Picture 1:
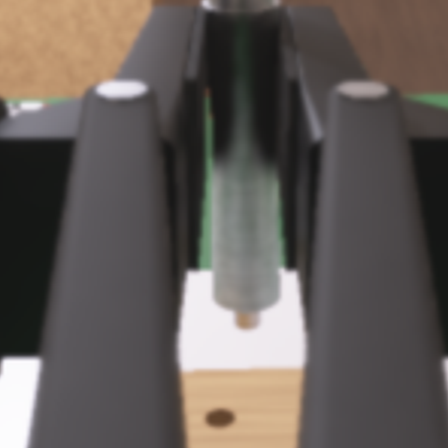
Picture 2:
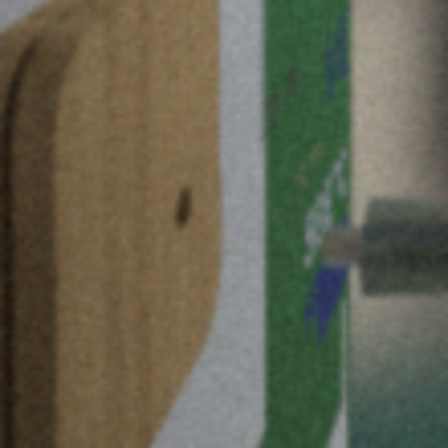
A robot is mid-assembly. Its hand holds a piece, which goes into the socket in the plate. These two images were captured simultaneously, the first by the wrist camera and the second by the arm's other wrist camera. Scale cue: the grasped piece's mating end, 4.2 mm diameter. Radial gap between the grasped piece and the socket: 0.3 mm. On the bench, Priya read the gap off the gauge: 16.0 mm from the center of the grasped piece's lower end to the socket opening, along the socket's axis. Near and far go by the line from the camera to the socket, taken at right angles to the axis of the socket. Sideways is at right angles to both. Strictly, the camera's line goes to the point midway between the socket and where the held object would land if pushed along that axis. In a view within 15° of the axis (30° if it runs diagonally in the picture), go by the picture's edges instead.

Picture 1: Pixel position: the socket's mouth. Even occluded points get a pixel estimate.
(219, 418)

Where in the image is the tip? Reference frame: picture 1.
(247, 323)

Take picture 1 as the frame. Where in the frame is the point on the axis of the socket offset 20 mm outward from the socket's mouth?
(214, 299)

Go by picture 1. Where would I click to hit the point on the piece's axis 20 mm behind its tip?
(244, 196)

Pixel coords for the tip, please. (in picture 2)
(327, 246)

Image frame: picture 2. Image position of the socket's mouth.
(183, 207)

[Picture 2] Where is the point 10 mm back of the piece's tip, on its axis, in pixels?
(416, 245)

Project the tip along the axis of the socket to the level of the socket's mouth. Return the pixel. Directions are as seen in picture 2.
(183, 249)

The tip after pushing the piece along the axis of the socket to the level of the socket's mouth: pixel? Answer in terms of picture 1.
(250, 417)

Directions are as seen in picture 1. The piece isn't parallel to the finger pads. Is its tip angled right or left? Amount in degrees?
1° right
